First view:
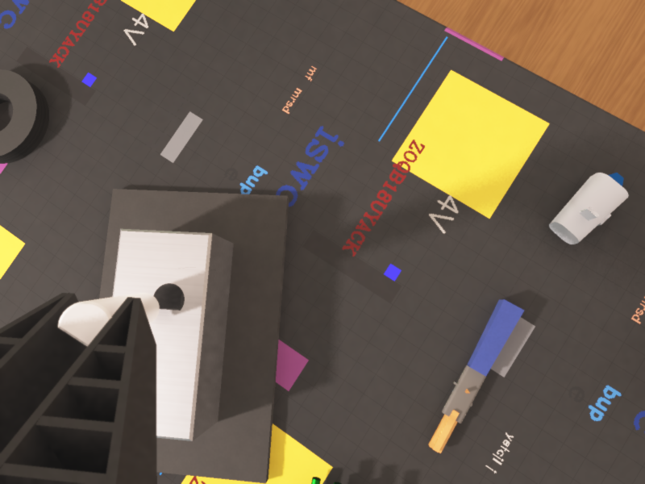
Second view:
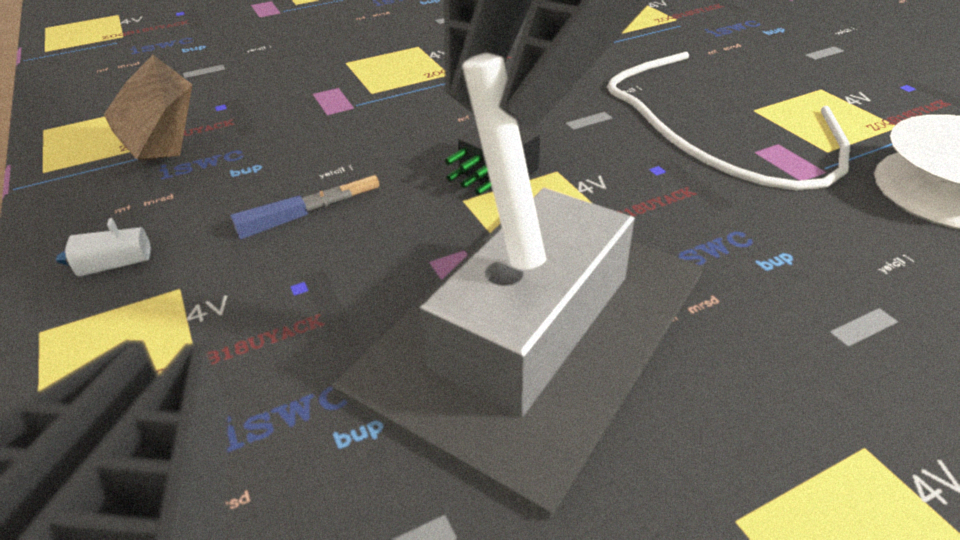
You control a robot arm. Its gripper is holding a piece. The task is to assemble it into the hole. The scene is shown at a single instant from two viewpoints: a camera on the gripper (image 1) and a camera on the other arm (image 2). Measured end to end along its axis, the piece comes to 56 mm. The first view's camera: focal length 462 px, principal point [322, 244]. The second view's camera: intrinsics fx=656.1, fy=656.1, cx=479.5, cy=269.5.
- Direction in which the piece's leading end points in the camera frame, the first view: [-0.17, 0.07, 0.98]
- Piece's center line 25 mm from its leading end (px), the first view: [123, 315]
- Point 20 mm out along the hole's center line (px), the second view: [503, 216]
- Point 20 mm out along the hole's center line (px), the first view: [139, 298]
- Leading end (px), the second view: [529, 259]

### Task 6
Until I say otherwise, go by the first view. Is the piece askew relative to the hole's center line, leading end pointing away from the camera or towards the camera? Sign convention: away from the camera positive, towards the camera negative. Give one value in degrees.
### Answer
16

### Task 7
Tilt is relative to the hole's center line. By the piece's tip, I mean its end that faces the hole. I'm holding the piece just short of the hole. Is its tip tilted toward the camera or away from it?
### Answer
Away from the camera.

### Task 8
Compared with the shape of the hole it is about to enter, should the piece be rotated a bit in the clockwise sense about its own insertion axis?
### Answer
No
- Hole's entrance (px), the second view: [504, 272]
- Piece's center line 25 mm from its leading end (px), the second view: [510, 178]
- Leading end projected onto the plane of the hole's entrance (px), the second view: [529, 273]
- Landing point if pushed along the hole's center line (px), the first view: [149, 308]
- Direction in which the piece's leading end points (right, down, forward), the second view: [0.23, 0.84, 0.49]

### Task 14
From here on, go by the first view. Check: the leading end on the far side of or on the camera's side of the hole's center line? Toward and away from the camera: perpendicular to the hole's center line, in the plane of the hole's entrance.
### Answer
Far side

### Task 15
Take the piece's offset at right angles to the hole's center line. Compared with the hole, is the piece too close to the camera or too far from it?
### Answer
Too far

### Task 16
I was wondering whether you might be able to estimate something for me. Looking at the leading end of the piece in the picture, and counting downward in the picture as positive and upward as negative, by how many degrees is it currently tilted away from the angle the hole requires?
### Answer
-3°

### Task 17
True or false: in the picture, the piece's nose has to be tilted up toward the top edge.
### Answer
False
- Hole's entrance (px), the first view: [168, 299]
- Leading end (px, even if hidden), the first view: [142, 308]
